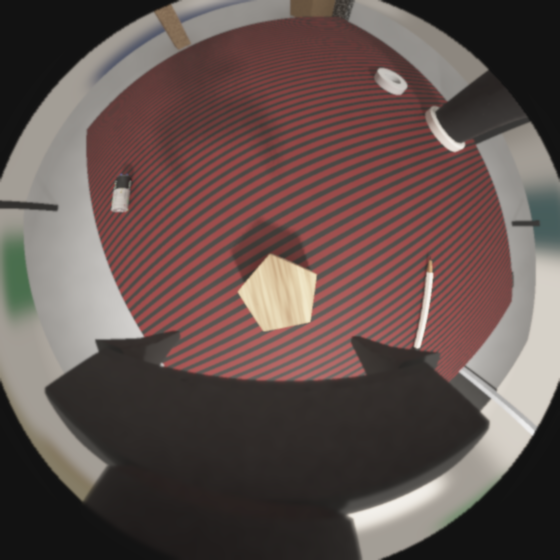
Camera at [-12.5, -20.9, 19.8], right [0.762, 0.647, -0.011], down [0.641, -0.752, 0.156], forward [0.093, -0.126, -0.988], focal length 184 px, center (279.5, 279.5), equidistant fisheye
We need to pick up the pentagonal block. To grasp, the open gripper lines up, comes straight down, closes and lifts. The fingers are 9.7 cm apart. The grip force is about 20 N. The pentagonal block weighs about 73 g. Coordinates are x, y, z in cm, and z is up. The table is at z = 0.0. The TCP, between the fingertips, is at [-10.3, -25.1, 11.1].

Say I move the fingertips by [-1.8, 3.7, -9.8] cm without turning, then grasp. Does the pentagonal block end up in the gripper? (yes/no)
no
